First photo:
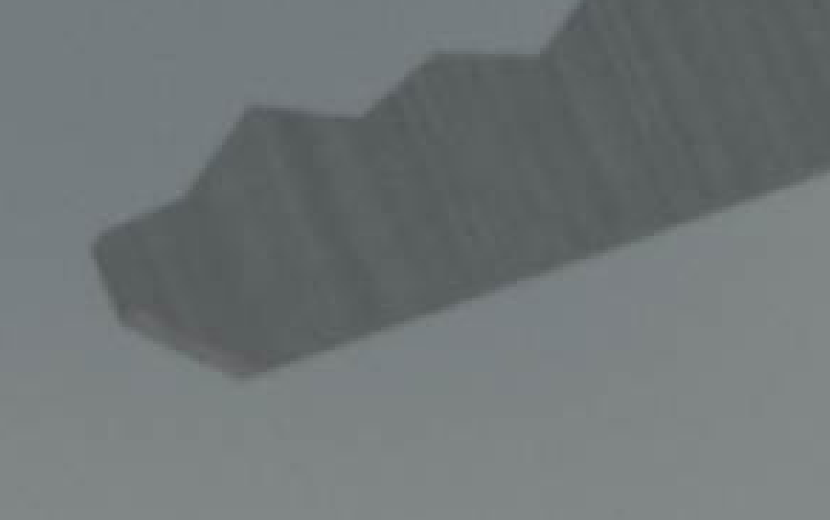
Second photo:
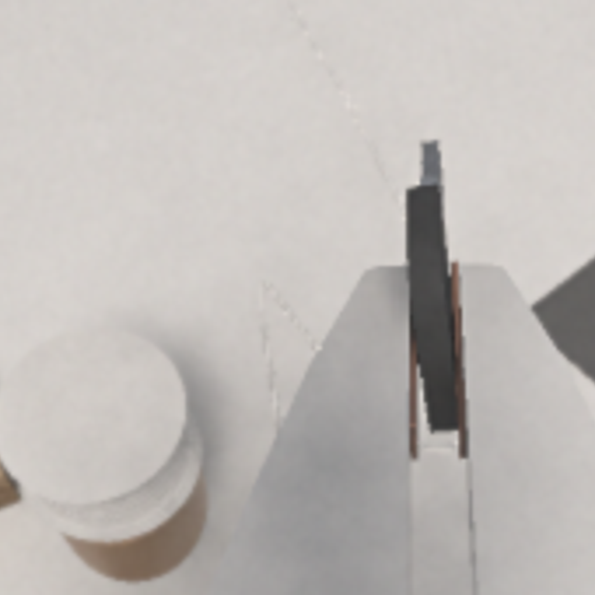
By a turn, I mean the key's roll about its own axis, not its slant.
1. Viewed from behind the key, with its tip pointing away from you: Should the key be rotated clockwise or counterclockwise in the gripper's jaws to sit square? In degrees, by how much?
clockwise, 5°
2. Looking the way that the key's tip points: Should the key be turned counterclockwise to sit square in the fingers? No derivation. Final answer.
no
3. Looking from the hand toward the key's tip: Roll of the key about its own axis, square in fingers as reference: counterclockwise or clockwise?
counterclockwise
